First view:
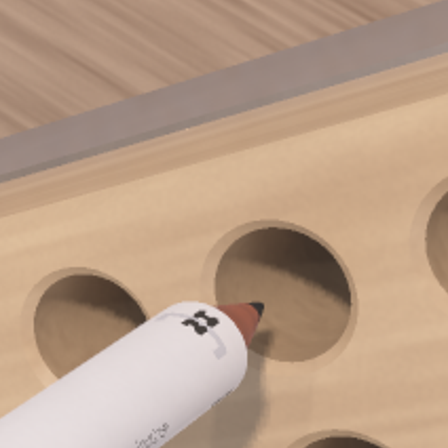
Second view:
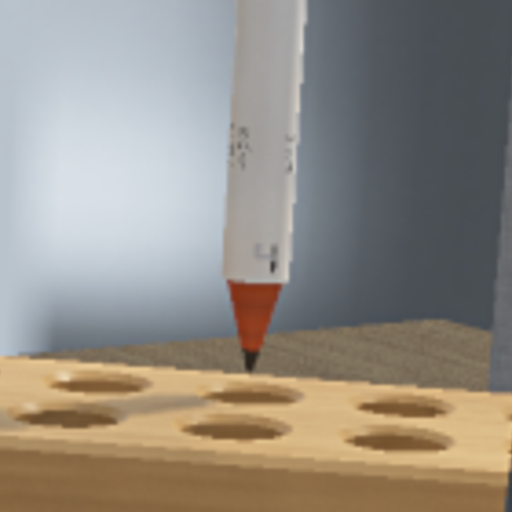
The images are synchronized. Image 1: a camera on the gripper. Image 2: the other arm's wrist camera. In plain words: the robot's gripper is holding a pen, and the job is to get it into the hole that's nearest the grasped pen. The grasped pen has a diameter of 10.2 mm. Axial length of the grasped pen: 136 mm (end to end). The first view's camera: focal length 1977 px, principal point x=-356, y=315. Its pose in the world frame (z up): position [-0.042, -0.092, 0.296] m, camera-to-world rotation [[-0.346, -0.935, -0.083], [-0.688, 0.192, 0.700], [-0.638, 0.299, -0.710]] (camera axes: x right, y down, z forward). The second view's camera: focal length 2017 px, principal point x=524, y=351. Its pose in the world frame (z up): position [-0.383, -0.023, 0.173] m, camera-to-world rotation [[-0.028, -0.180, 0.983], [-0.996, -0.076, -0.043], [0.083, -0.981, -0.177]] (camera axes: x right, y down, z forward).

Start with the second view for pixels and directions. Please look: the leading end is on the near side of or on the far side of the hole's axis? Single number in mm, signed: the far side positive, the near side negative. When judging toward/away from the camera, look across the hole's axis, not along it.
0.3

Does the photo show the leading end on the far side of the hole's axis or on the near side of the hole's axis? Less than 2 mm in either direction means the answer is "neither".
neither
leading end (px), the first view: x=259, y=306
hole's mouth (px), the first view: x=276, y=298
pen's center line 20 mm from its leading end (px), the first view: x=172, y=369
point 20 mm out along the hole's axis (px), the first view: x=191, y=359
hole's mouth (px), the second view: x=249, y=393
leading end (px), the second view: x=249, y=371
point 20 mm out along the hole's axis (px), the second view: x=257, y=265
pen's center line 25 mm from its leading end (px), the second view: x=259, y=209
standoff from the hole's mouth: 3.5 mm
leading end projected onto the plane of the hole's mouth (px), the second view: x=248, y=393
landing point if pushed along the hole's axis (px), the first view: x=273, y=296

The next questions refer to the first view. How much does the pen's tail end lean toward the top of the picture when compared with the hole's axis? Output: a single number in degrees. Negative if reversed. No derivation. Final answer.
0
